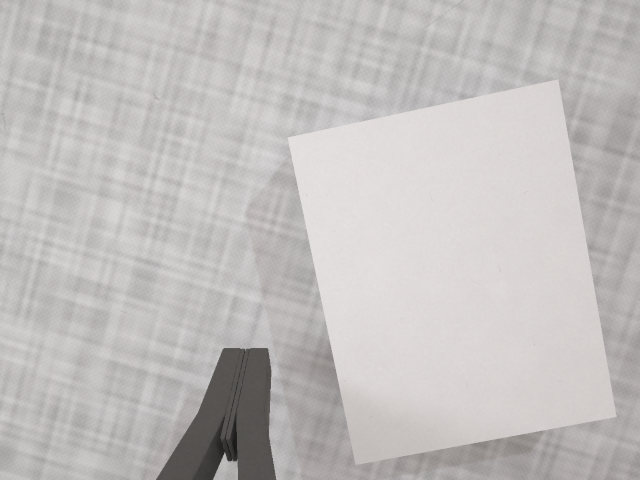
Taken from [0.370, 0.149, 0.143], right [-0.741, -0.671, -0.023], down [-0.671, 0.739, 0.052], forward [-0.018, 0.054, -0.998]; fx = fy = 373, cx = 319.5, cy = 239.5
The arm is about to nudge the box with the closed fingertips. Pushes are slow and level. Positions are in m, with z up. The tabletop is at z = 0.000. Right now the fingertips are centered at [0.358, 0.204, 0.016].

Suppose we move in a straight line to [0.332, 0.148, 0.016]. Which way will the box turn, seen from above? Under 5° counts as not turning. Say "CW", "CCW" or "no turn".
no turn
